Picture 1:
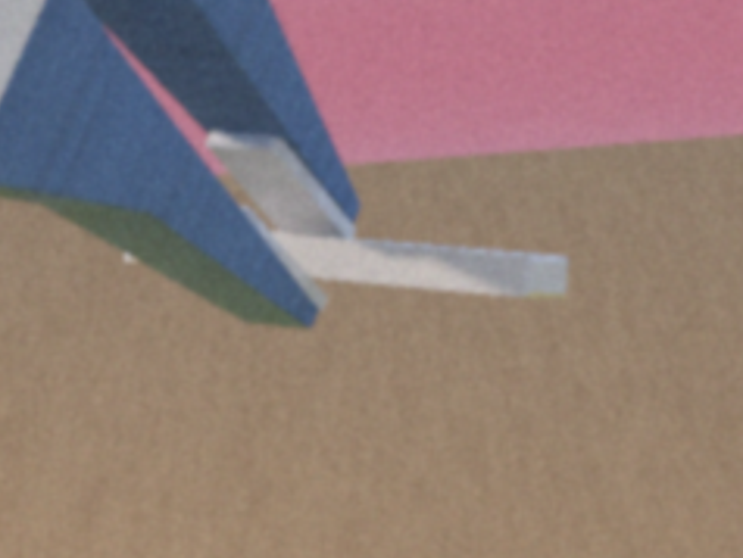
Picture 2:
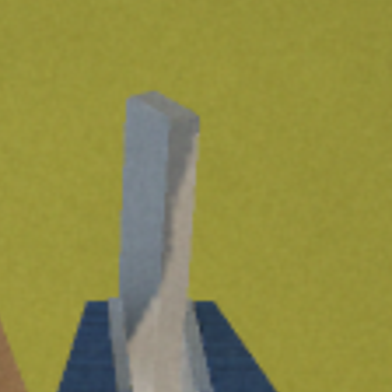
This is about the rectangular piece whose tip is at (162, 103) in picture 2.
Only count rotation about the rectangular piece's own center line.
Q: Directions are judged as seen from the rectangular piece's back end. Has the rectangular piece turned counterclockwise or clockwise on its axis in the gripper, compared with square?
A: clockwise
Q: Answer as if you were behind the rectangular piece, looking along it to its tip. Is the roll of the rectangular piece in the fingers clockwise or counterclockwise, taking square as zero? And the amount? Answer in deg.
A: 31 deg clockwise
